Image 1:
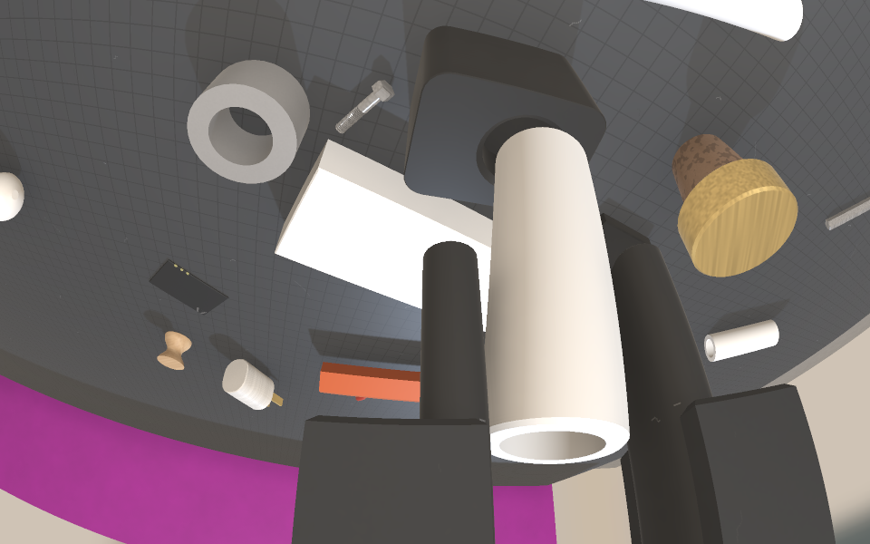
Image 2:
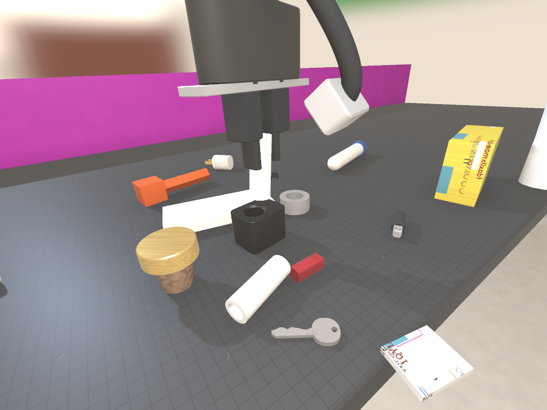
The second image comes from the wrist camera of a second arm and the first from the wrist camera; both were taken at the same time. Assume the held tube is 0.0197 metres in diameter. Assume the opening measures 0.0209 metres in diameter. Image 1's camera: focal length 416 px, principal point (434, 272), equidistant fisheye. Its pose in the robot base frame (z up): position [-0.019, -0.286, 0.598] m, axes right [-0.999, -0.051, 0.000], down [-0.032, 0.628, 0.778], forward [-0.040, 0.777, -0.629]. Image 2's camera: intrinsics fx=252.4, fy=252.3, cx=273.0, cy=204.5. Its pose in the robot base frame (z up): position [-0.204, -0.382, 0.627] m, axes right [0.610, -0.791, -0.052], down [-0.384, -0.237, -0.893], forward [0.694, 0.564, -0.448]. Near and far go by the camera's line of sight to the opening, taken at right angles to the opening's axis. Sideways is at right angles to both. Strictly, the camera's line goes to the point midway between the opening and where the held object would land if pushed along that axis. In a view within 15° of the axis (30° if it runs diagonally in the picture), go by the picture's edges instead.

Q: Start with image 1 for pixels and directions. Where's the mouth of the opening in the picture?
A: (523, 155)
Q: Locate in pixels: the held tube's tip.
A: (541, 167)
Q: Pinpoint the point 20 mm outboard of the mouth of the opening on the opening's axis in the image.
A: (537, 208)
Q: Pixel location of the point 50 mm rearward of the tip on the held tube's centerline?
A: (553, 393)
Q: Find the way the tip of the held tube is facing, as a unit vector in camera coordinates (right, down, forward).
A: [0.13, -0.77, 0.63]
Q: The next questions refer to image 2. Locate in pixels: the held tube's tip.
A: (260, 197)
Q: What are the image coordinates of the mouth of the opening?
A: (254, 210)
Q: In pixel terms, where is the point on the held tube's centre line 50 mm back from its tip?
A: (260, 142)
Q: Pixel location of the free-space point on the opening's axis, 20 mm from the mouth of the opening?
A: (252, 192)
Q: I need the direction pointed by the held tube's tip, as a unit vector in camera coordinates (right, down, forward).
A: [-0.03, 0.94, 0.35]
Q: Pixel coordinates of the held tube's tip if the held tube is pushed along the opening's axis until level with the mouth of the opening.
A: (261, 212)
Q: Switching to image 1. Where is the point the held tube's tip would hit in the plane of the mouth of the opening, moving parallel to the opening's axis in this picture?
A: (528, 125)
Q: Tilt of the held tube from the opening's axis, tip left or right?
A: right
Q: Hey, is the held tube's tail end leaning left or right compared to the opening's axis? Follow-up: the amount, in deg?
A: left, 7°
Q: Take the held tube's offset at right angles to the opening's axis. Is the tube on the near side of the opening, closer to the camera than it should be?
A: Yes
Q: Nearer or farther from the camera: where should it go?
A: farther
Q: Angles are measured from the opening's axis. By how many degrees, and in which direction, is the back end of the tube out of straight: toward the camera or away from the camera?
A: 3°, toward the camera
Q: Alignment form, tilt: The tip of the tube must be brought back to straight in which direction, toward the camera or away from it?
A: The tip must be brought back 3° toward the camera.
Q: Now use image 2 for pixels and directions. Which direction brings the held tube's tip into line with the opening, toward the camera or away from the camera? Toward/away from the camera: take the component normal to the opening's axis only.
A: away
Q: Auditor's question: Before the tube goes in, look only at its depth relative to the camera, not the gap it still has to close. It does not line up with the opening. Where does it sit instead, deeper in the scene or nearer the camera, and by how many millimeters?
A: Nearer the camera, 6 mm
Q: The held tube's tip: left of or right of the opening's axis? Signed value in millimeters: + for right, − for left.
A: 7
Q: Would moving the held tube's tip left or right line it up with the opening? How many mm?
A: left, 7 mm
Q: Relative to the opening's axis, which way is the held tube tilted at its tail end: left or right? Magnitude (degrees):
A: right, 5°
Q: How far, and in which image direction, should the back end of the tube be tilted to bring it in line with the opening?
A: 5° to the left
